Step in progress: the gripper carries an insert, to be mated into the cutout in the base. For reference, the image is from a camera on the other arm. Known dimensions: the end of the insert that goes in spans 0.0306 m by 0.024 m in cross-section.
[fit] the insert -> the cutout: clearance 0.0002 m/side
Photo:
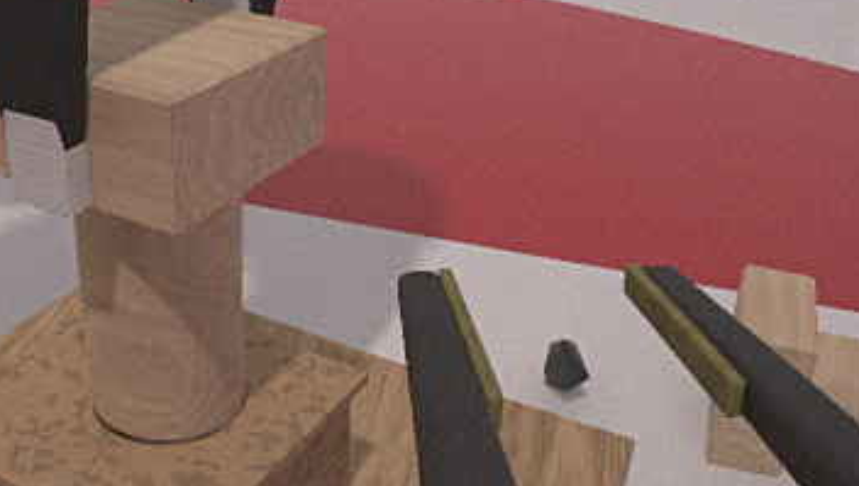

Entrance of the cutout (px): x=168, y=396
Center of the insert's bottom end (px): x=167, y=390
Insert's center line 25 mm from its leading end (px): x=161, y=283
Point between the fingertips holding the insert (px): x=150, y=150
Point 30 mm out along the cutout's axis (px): x=158, y=266
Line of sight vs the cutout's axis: 53 degrees
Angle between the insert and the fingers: 2 degrees
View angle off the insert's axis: 53 degrees
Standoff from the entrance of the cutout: 1.5 mm
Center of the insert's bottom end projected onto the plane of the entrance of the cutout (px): x=168, y=397
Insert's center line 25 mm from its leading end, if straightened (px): x=159, y=283
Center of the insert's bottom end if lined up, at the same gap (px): x=168, y=390
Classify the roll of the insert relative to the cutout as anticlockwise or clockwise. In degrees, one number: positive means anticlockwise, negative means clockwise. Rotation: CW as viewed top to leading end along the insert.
0
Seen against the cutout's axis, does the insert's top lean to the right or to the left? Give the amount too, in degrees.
1 degree right
